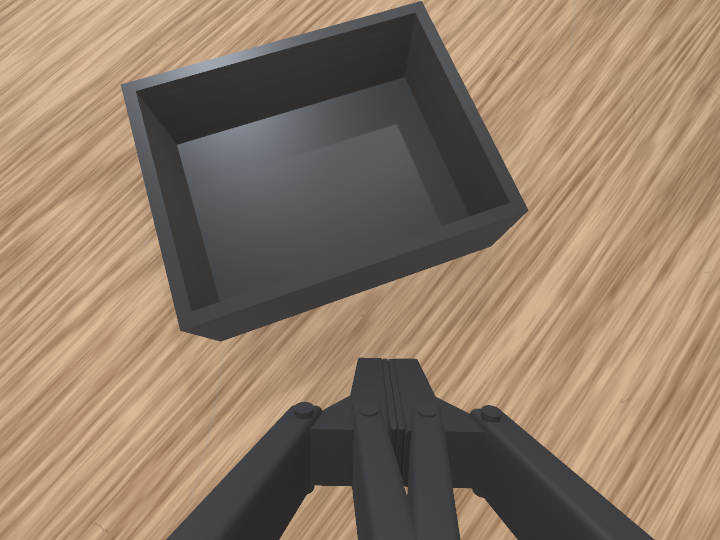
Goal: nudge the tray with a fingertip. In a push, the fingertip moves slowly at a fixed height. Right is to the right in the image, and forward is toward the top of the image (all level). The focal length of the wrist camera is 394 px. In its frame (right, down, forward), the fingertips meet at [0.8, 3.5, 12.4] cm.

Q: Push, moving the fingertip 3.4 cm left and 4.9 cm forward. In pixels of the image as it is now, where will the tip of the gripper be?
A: [285, 233]

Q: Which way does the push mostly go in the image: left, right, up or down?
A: up

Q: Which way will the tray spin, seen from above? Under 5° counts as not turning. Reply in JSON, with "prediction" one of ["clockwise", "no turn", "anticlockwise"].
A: {"prediction": "clockwise"}

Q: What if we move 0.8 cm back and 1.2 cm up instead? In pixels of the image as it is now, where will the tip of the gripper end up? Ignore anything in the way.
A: [390, 410]
